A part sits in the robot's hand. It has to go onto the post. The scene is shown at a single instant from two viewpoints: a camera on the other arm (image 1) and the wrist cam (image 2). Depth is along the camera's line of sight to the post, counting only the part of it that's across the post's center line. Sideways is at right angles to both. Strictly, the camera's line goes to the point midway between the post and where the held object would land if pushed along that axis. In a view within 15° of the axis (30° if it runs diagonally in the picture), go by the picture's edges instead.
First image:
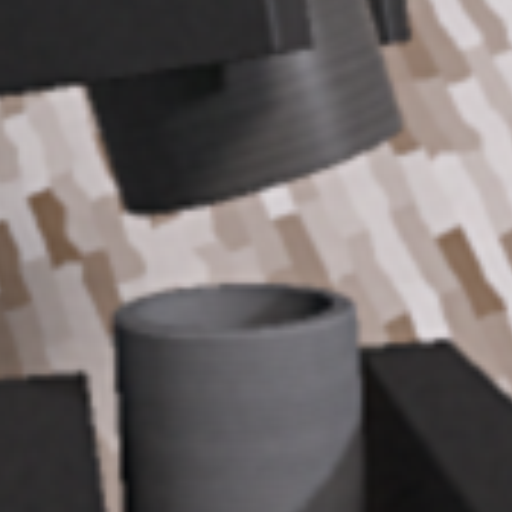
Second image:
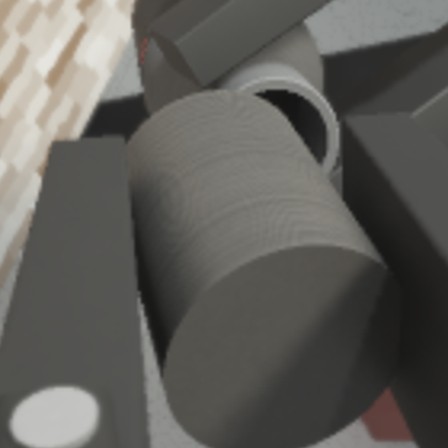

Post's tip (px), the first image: (233, 305)
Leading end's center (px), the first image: (263, 168)
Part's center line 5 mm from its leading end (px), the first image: (244, 107)
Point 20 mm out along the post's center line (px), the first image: (220, 22)
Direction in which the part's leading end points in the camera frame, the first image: [0.31, 0.95, 0.08]
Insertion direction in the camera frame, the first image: [0.05, 1.00, 0.05]
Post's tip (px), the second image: (274, 143)
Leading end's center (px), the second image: (209, 176)
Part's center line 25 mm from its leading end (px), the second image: (276, 323)
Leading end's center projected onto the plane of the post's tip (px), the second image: (201, 152)
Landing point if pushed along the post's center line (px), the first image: (268, 280)
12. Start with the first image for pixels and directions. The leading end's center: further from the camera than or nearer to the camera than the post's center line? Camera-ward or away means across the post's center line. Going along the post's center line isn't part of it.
Further
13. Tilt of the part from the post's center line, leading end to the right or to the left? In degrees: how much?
Right, 15°
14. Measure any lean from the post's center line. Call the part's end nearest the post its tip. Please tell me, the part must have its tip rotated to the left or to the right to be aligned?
To the left.
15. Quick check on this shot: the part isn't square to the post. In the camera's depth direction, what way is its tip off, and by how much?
Away from the camera, 2°
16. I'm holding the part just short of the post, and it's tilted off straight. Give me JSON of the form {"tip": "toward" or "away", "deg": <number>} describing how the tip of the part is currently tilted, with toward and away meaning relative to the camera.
{"tip": "away", "deg": 2}
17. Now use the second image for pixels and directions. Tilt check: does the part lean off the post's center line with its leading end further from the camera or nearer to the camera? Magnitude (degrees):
Nearer, 15°
